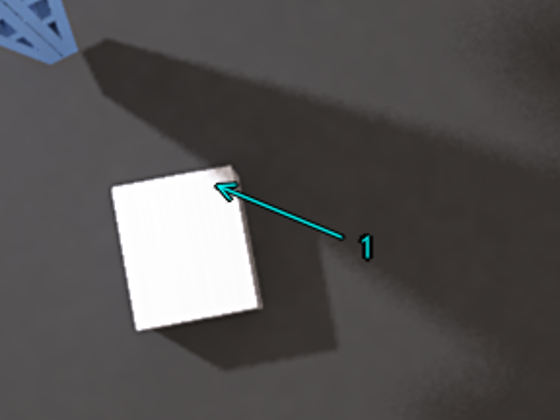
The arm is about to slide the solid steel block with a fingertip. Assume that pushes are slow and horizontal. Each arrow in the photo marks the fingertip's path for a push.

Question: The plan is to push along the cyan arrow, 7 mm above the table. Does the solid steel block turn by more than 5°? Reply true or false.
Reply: true
